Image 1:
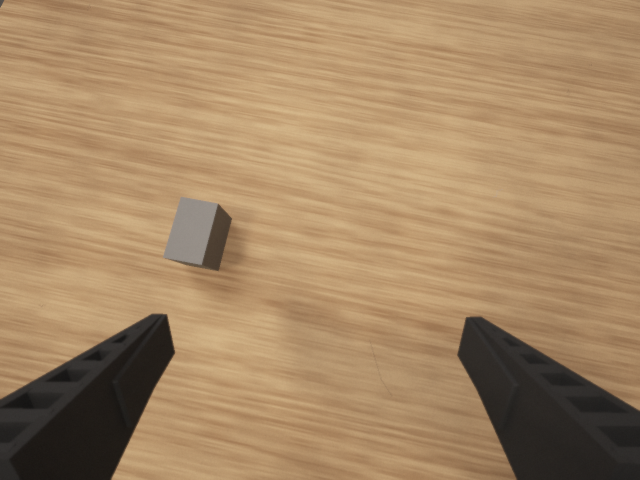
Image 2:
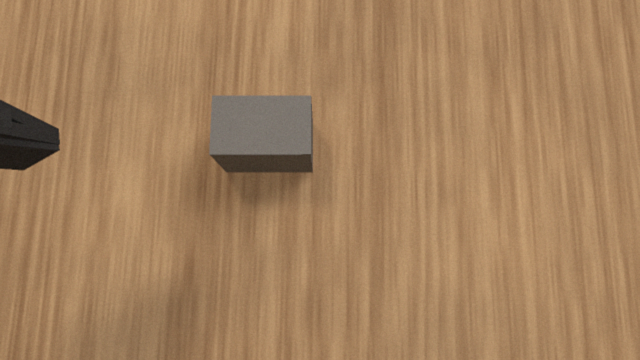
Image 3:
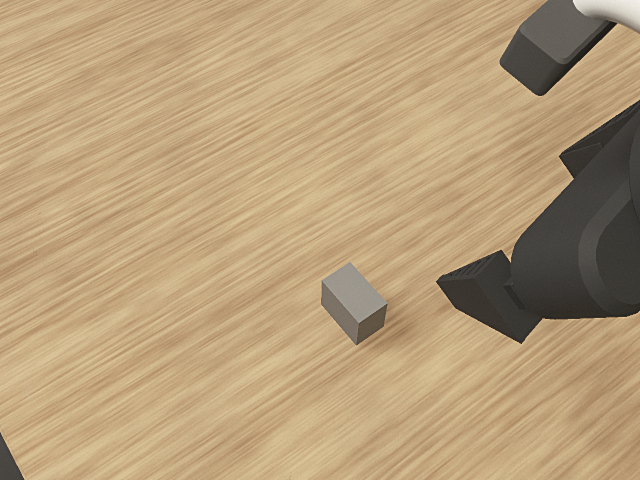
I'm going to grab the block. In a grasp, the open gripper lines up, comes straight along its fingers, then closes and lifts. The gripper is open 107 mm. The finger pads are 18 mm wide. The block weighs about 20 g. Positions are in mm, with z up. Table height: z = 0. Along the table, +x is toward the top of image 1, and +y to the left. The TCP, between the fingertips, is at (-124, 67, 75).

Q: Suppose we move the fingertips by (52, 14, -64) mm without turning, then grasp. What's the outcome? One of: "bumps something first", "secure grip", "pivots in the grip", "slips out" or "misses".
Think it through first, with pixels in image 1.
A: Open fingertips: (205, 234) and (383, 236)
Their height above the table: 11 mm
Way in: a finger hits the block at (190, 262).
Answer: bumps something first

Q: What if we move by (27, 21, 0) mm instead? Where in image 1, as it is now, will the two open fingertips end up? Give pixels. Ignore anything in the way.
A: (123, 260) and (399, 262)

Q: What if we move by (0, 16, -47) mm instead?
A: (181, 326) and (388, 328)
